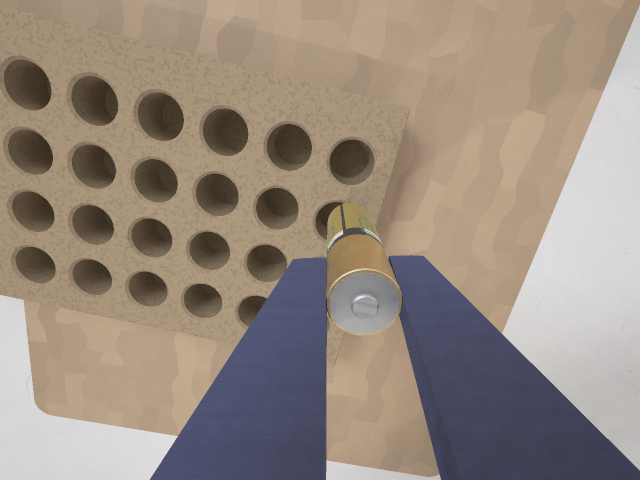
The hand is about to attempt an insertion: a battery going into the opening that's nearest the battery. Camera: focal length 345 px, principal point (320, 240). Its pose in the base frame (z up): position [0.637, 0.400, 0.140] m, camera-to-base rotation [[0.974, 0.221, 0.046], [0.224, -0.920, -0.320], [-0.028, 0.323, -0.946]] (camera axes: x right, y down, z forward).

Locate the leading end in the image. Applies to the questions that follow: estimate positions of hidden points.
(349, 224)

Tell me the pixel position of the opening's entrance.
(336, 223)

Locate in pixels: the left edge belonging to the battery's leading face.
(327, 226)

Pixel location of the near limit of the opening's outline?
(333, 202)

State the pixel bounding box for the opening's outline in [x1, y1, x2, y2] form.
[315, 202, 357, 243]

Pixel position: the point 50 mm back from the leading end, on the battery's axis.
(364, 304)

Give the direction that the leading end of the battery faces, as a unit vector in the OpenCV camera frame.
[0.03, -0.34, 0.94]

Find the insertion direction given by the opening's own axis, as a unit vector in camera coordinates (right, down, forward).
[0.03, -0.32, 0.95]

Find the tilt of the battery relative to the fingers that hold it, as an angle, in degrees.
8.3°

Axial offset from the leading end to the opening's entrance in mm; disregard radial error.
10.6 mm

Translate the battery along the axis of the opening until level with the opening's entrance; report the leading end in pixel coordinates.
(348, 215)

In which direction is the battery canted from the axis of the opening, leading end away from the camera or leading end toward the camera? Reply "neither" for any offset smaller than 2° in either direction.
neither

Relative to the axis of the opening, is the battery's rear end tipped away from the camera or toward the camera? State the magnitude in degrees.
Away, 1.2°

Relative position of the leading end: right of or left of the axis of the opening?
Right

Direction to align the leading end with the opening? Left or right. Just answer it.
Left

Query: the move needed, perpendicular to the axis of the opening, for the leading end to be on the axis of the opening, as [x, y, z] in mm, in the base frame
[-3.2, -3.7, 0.0]

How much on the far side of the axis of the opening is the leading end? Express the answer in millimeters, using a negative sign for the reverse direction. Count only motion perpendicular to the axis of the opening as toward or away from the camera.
-2.3

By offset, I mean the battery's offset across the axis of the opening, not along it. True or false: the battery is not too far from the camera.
True

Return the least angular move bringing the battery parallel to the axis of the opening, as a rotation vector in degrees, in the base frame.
[-1, 0, 0]

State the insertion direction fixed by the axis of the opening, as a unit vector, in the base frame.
[0.00, 0.00, -1.00]

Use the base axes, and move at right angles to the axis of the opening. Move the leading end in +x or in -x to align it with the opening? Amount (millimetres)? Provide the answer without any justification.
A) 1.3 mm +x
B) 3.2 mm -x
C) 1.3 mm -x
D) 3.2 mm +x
B

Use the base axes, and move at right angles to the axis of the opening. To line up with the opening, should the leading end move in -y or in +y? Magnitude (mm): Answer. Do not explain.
-y, 3.7 mm
